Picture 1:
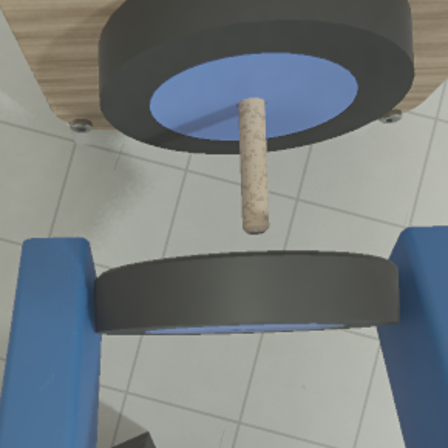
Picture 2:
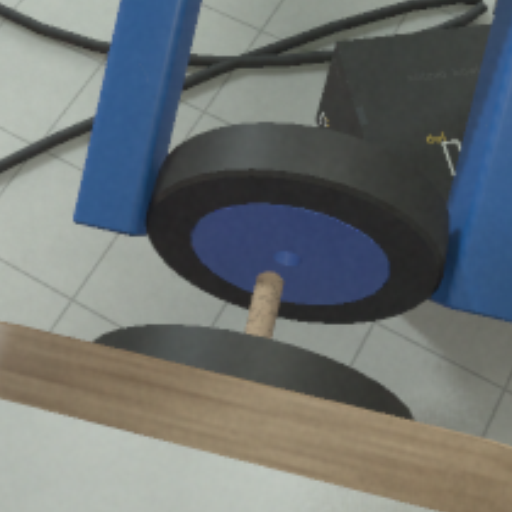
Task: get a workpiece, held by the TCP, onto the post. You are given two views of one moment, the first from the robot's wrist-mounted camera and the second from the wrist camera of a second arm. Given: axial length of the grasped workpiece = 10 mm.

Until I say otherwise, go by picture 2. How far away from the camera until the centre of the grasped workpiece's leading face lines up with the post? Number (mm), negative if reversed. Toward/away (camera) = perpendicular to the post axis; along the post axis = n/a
-5.0
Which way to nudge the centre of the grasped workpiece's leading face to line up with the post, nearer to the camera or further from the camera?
nearer
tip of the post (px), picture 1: [256, 233]
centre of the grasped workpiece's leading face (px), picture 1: [241, 274]
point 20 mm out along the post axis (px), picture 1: [260, 350]
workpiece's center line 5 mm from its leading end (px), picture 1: [242, 303]
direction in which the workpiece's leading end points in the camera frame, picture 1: [-0.03, -1.00, 0.05]
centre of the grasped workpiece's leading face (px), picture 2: [287, 258]
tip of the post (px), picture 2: [271, 275]
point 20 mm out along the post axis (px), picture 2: [293, 177]
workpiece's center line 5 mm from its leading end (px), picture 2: [292, 234]
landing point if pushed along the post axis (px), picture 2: [280, 291]
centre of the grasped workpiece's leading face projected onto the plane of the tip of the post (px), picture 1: [240, 238]
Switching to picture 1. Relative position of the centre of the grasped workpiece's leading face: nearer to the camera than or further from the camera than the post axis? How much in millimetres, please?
further, 4.6 mm
